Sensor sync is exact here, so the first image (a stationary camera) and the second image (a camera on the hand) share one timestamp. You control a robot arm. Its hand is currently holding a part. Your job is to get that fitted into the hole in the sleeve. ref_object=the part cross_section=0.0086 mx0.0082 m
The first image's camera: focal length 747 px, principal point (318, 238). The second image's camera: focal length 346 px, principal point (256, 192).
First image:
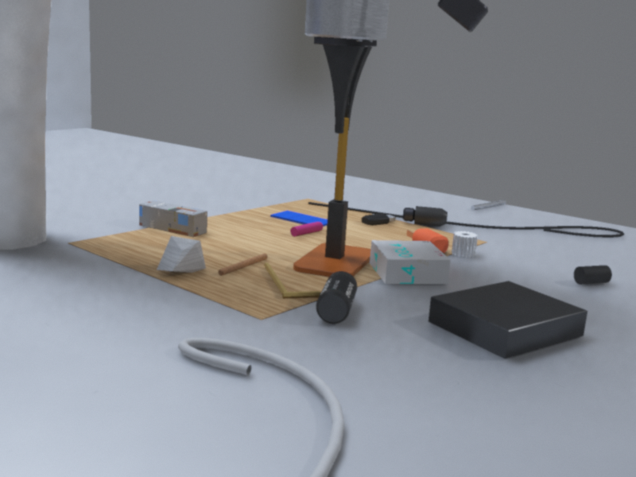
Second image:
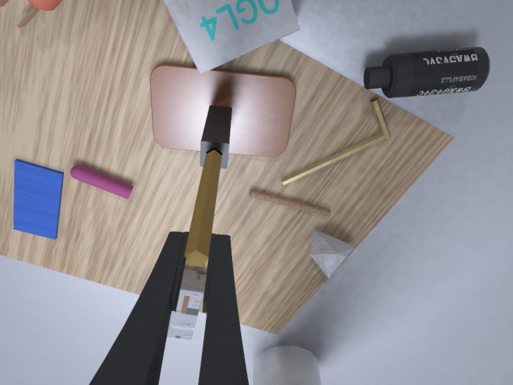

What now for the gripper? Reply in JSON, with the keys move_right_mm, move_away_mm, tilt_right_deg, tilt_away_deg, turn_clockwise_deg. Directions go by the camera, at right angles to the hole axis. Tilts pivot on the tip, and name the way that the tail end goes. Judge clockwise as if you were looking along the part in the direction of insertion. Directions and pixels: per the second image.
{"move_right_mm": 0.0, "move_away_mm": 0.0, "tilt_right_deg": 0, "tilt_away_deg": 0, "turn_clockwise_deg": 0}
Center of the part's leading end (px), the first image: (338, 199)
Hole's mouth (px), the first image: (338, 201)
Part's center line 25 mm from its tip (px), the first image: (340, 173)
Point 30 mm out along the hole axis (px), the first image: (340, 169)
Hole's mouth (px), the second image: (214, 155)
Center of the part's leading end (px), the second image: (213, 157)
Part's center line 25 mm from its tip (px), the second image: (209, 182)
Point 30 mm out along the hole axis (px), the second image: (209, 185)
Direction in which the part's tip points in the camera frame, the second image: [-0.02, -0.56, 0.83]
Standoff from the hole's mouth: 2 mm
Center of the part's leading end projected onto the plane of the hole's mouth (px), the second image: (214, 155)
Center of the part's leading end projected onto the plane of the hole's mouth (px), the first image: (338, 201)
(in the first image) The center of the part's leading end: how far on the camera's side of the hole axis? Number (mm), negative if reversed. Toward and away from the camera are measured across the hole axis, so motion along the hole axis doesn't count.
0
